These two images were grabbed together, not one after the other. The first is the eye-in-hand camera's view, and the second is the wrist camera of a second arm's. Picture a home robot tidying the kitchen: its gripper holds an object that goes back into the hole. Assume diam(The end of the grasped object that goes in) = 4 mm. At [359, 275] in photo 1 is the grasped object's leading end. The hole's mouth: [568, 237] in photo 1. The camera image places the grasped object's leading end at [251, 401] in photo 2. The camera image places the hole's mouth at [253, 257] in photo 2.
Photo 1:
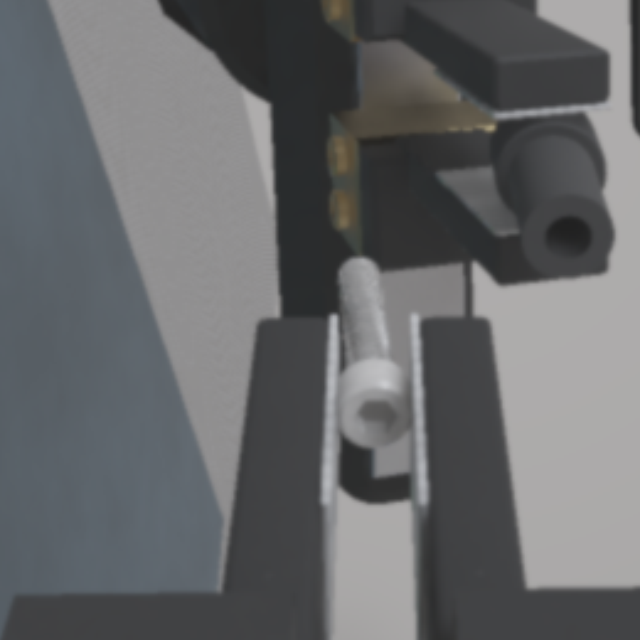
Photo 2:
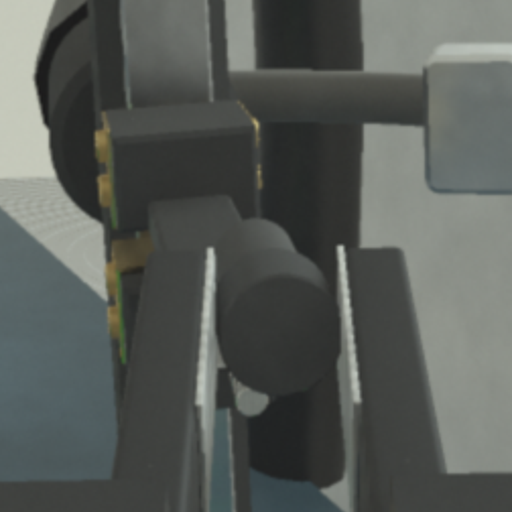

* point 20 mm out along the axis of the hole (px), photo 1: [596, 337]
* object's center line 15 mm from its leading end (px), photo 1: [368, 356]
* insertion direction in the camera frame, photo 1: [-0.03, -0.35, 0.94]
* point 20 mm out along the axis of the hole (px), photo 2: [236, 209]
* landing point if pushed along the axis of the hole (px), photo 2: [258, 427]
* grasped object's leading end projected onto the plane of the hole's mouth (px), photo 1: [359, 242]
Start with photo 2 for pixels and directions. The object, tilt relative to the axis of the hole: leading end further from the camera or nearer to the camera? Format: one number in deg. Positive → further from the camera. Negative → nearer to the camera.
3
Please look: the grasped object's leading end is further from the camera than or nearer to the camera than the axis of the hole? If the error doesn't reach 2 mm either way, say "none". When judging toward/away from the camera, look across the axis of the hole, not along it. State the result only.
further
